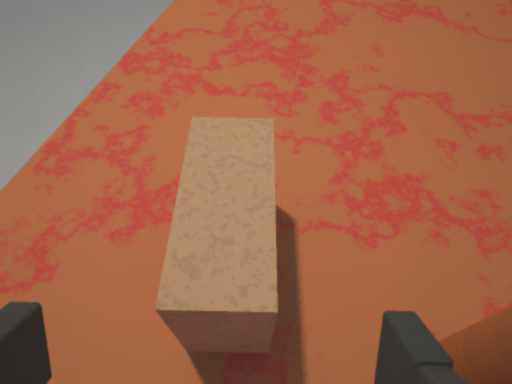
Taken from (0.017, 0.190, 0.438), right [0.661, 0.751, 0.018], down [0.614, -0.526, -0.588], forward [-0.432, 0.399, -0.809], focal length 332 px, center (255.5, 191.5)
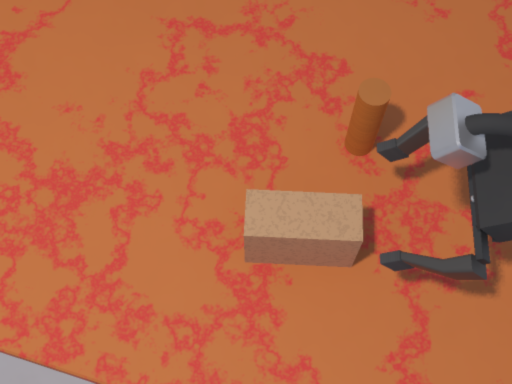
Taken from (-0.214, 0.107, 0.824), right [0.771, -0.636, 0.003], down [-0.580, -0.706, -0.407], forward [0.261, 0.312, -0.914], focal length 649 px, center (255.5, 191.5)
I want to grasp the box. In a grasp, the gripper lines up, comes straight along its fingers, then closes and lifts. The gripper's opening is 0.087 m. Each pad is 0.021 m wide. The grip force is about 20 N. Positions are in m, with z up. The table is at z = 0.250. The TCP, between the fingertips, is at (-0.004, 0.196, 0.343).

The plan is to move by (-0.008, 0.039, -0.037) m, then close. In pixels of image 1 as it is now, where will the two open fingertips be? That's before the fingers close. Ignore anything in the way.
(180, 278) and (392, 283)

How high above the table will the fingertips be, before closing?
0.056 m

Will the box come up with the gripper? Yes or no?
No

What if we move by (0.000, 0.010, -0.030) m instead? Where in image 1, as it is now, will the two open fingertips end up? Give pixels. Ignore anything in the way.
(119, 339) and (368, 345)

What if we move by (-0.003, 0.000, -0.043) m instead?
(101, 360) and (334, 365)

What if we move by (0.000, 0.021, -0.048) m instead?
(156, 331) and (371, 336)

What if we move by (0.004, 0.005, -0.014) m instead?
(91, 351) and (383, 358)
